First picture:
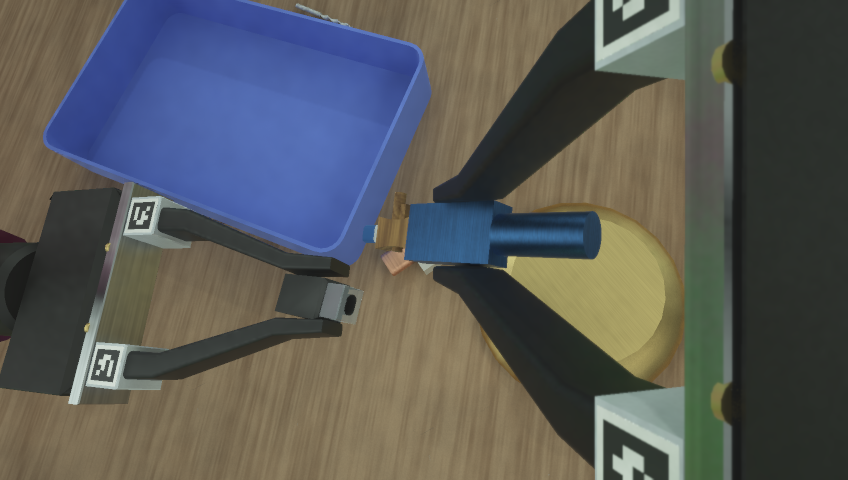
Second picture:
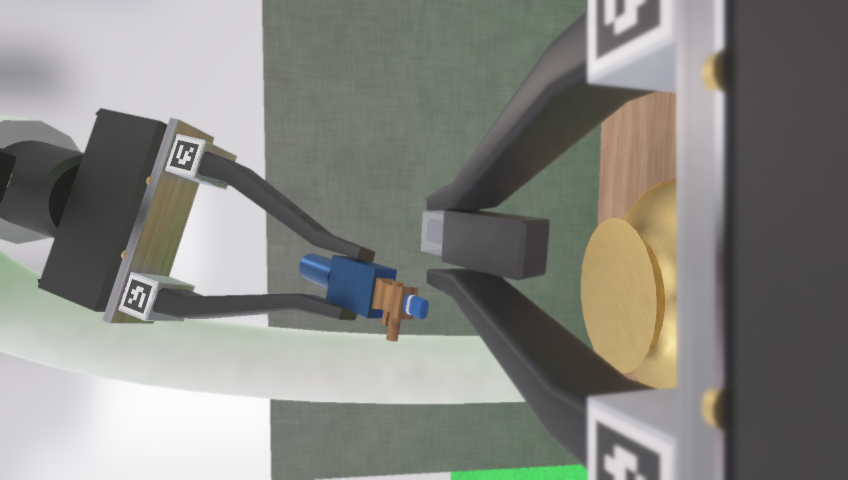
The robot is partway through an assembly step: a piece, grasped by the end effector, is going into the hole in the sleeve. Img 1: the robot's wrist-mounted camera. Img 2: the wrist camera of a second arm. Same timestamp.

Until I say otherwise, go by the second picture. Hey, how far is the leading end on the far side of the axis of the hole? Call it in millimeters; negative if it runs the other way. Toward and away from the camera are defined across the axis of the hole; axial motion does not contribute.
6
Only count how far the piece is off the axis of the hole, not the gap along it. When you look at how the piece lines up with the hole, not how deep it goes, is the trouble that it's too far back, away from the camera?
Yes
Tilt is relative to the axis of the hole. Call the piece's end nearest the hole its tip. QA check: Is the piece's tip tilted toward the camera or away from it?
The tip is tilted 4° toward the camera.
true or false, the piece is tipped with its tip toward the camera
true
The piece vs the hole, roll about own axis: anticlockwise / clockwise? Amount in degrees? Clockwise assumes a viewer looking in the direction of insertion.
9 degrees anticlockwise
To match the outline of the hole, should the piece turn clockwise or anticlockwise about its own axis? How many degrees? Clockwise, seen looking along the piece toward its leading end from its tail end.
9 degrees clockwise
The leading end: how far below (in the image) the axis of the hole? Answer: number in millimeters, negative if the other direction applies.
25
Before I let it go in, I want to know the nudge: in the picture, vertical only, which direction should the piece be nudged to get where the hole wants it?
Up
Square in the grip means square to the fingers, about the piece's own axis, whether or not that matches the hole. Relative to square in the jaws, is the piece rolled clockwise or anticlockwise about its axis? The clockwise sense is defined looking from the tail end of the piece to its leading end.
Clockwise
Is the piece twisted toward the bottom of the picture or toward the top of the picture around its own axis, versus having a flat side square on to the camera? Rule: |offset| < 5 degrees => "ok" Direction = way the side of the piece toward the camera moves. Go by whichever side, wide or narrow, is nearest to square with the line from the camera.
Down
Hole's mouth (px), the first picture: [350, 304]
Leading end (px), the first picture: [366, 233]
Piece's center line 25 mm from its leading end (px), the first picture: [417, 234]
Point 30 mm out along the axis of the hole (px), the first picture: [408, 314]
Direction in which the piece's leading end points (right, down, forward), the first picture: [-0.75, -0.01, 0.66]
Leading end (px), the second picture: [424, 309]
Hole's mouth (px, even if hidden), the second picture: [431, 230]
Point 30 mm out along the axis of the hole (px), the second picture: [375, 220]
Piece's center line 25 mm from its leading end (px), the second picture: [382, 293]
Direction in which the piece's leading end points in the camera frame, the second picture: [0.61, 0.13, -0.78]
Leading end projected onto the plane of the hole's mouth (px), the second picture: [424, 309]
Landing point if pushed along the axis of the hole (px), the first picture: [365, 233]
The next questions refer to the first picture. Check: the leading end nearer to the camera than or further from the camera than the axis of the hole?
Further
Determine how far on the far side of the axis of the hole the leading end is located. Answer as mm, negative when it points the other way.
4
